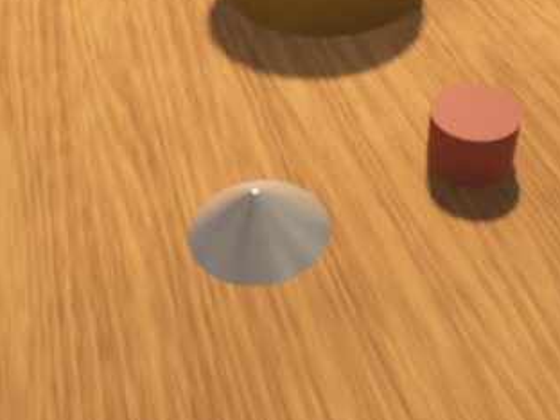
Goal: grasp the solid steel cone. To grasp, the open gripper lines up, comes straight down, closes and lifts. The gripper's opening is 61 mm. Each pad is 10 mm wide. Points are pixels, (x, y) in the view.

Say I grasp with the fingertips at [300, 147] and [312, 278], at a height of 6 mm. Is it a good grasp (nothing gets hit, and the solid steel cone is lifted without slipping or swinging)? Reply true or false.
false
